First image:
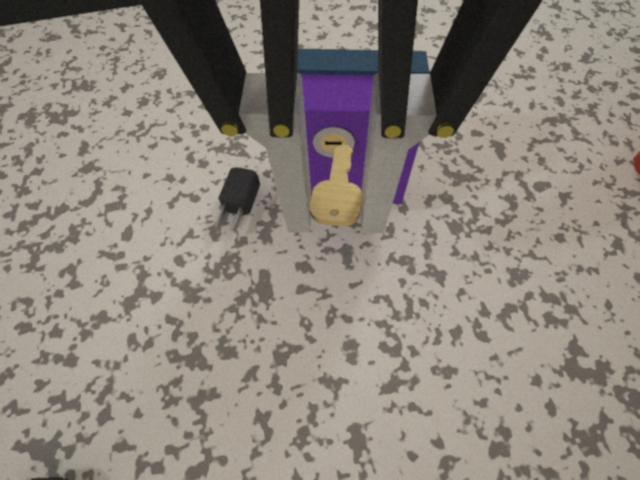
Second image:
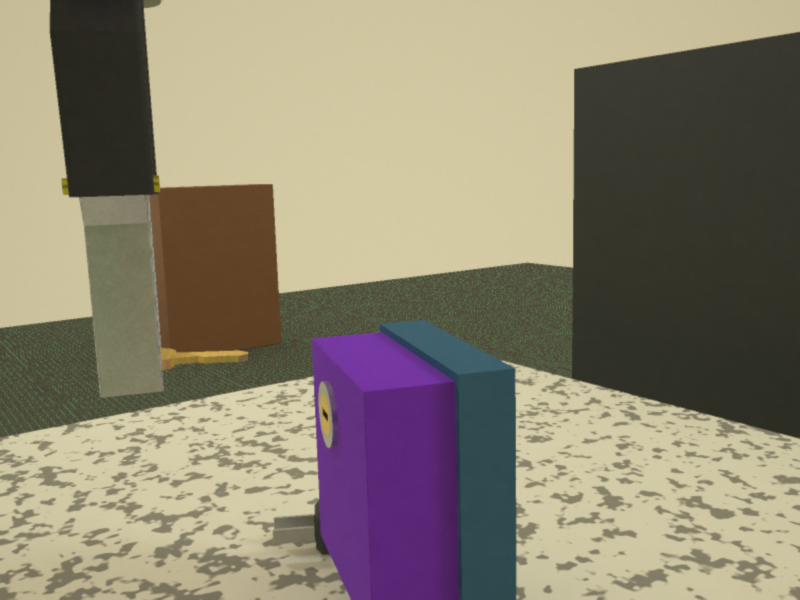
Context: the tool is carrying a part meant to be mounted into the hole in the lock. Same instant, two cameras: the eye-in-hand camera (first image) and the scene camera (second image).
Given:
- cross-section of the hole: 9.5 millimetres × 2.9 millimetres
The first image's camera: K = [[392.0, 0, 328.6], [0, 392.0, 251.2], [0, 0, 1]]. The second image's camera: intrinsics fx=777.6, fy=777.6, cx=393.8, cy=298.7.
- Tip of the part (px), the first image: [345, 146]
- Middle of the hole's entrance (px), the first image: [333, 143]
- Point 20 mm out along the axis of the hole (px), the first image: [333, 170]
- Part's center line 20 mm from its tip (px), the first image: [340, 178]
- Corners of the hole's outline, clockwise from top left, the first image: [325, 141], [342, 141], [342, 145], [325, 144]
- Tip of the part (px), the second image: [247, 356]
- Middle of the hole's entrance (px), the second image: [325, 414]
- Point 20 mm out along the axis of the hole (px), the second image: [268, 421]
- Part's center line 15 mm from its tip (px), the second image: [201, 357]
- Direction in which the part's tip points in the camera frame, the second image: [0.98, -0.02, 0.17]
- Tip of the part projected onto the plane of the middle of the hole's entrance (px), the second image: [325, 348]
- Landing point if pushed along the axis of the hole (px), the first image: [345, 107]

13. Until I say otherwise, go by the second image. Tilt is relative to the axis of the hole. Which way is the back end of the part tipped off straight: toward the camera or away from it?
The back end is tipped away from the camera.

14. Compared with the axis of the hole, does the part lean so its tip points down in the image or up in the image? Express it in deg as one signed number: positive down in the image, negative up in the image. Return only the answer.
4

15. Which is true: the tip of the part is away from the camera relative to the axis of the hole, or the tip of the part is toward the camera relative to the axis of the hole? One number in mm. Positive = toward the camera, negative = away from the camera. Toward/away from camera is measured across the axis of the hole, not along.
11.7
